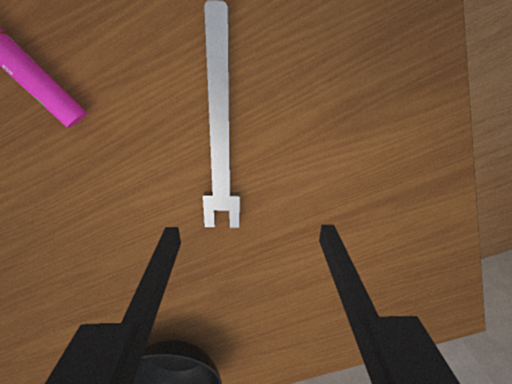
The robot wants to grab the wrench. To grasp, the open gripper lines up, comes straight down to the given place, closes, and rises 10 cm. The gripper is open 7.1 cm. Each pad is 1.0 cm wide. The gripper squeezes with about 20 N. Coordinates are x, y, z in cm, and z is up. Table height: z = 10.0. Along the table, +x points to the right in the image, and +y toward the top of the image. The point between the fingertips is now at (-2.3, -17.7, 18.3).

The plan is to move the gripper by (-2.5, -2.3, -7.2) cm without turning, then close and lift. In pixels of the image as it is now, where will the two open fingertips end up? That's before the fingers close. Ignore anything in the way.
(172, 201) and (262, 199)

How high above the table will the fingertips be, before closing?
1.0 cm

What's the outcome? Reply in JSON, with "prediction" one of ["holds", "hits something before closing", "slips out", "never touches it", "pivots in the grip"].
{"prediction": "never touches it"}

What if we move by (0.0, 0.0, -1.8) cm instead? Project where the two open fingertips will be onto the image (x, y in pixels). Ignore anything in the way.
(187, 214) and (312, 212)

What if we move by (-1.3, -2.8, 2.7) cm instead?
(147, 319) and (299, 315)

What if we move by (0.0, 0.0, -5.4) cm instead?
(198, 185) and (301, 184)

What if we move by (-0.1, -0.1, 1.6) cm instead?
(170, 258) and (325, 256)

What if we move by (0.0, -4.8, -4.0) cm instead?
(201, 252) and (299, 250)

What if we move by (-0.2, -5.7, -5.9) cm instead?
(204, 245) and (292, 244)

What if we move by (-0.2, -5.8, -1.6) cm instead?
(195, 289) and (301, 286)
